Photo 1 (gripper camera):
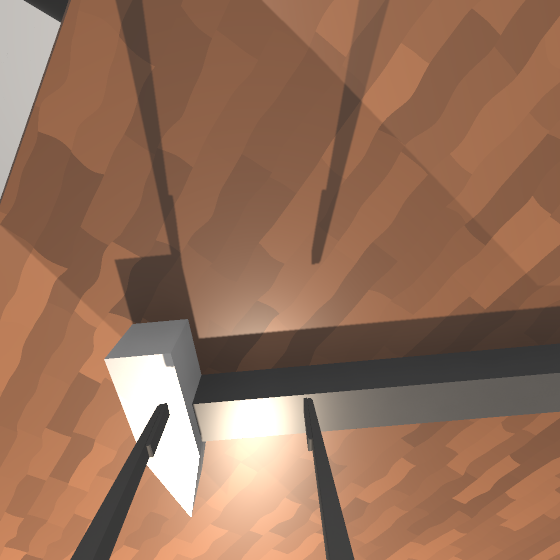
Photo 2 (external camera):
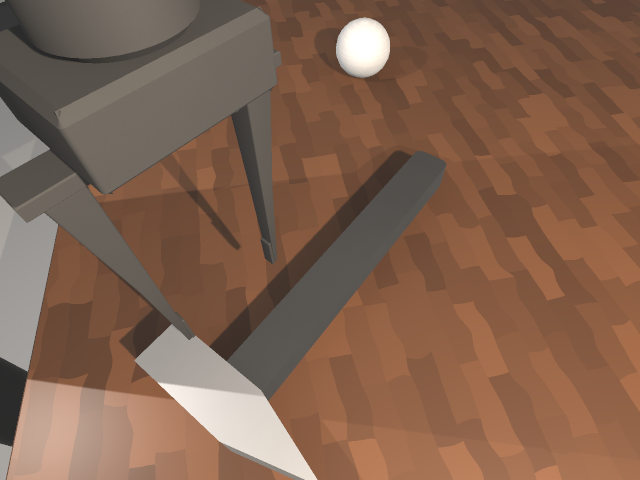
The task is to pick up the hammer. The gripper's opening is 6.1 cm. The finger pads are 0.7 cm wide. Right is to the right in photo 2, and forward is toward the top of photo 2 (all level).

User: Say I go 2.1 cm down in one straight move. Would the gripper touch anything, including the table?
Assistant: Yes
